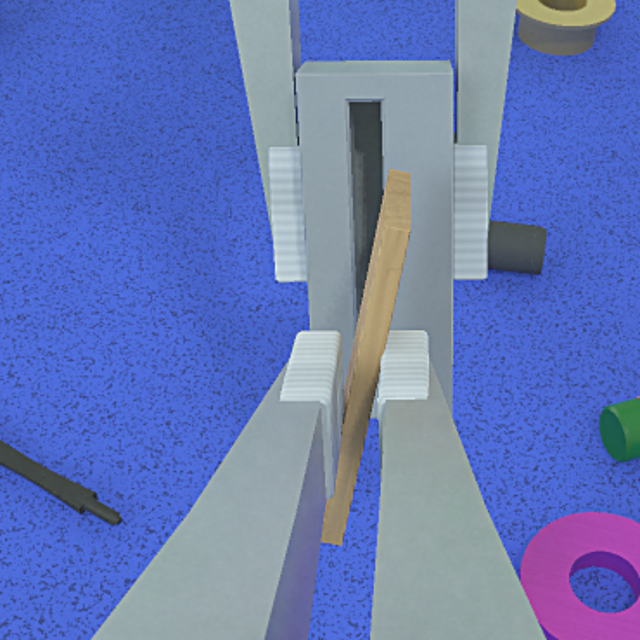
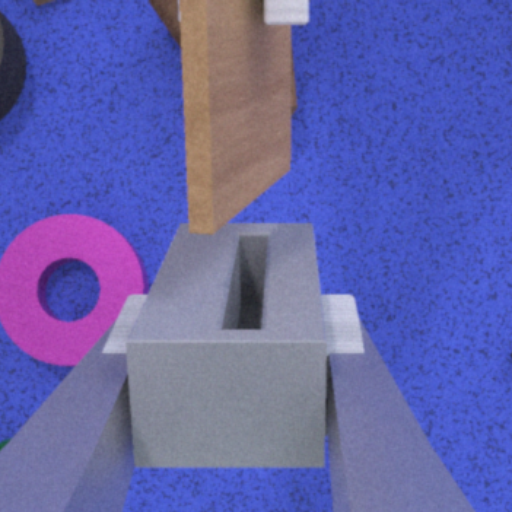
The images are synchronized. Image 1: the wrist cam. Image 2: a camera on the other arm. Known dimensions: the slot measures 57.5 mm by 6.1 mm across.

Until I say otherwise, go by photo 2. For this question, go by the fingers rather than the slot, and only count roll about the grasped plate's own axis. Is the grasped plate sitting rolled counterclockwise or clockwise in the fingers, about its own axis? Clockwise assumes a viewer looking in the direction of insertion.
Clockwise
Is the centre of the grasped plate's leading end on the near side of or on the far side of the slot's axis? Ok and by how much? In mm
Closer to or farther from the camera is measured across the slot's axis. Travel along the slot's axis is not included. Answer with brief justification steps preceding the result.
Photo 2: leading end at (247, 197), slot at (248, 272)
Photo 1: leading end at (370, 311), slot at (369, 250)
Let g be the gap along the axis, d the offset away from photo 2's camera, and s the offset to the right in photo 2
s ≈ 0.1 mm
In photo 2 it looks 13.9 mm out along the axis: 0.96 g + 0.29 d = 13.9
In photo 1 it looks 11.5 mm out along the axis: 0.28 g + 0.94 d + 0.19 s = 11.5
Solving: g = 11.9 mm, d = 8.7 mm
Answer: 8.7 mm to the far side
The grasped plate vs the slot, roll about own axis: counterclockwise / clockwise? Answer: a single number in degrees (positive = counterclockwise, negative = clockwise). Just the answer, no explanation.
-13
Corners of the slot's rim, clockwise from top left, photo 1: (348, 102), (381, 102), (388, 383), (359, 383)
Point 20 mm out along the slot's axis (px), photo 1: (365, 281)
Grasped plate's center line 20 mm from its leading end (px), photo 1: (366, 349)
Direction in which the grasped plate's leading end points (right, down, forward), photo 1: [-0.02, -0.42, 0.91]
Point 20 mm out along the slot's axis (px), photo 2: (246, 162)
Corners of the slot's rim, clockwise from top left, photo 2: (239, 232), (268, 232), (261, 328), (220, 328)
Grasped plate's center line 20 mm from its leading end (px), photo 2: (245, 85)
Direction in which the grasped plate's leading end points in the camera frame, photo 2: [0.00, 0.93, 0.38]
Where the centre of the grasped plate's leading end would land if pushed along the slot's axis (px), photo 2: (248, 259)
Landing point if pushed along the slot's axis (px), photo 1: (372, 292)
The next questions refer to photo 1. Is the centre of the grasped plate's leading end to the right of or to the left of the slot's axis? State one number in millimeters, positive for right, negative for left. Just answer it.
1.5
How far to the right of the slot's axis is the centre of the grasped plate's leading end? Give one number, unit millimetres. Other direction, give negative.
1.5
